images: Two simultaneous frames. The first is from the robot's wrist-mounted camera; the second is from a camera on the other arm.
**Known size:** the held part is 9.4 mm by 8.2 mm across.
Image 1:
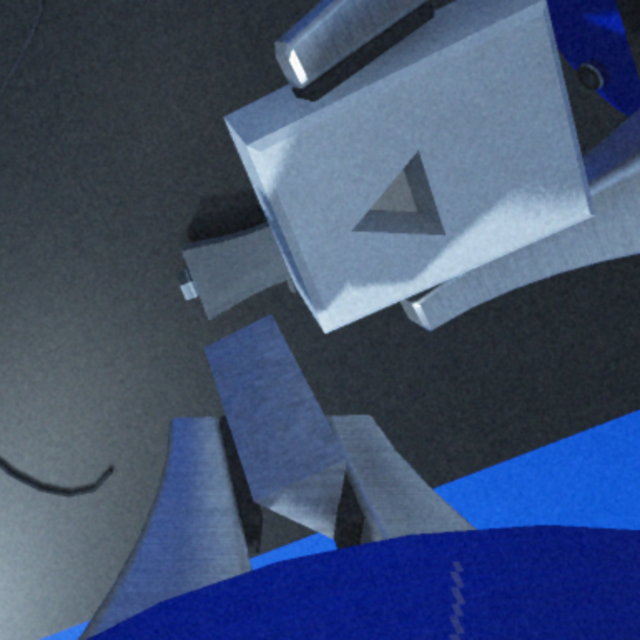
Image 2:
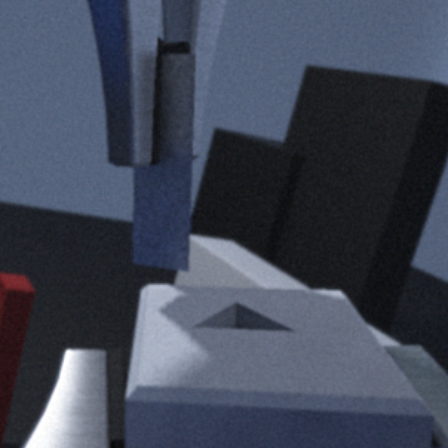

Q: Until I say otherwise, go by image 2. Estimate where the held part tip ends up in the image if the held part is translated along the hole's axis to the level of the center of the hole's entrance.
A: (168, 264)

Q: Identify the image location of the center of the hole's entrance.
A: (241, 319)

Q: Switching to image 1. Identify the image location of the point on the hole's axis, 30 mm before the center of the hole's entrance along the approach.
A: (536, 318)

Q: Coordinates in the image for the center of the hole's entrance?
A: (405, 206)

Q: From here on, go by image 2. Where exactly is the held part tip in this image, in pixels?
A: (168, 263)

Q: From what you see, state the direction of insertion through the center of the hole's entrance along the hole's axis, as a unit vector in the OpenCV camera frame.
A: [0.00, 0.97, 0.23]

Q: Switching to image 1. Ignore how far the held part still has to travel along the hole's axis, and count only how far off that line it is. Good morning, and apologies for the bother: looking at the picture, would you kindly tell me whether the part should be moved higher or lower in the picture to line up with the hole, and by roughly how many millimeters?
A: Higher, by 18 mm

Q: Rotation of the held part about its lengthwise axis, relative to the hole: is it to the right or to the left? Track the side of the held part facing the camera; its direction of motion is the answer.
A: right

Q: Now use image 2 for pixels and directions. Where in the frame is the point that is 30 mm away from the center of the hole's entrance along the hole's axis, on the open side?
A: (254, 57)

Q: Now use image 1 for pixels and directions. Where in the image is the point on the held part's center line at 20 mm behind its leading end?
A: (284, 436)

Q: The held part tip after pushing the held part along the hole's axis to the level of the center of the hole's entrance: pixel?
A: (246, 346)

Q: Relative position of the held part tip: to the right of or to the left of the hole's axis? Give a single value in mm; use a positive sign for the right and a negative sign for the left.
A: -17

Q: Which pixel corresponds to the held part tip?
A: (246, 347)

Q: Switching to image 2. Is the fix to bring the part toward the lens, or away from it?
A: Toward the lens, 23 mm.
